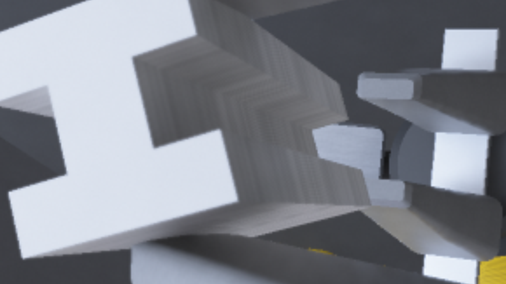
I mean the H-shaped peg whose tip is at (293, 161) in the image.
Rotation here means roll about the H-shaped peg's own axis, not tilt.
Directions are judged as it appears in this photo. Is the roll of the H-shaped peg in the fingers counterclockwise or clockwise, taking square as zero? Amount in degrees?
16.5° counterclockwise
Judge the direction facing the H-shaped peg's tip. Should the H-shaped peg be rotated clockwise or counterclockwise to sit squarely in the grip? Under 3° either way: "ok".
Counterclockwise
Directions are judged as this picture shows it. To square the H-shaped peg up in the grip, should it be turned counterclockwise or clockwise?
Clockwise
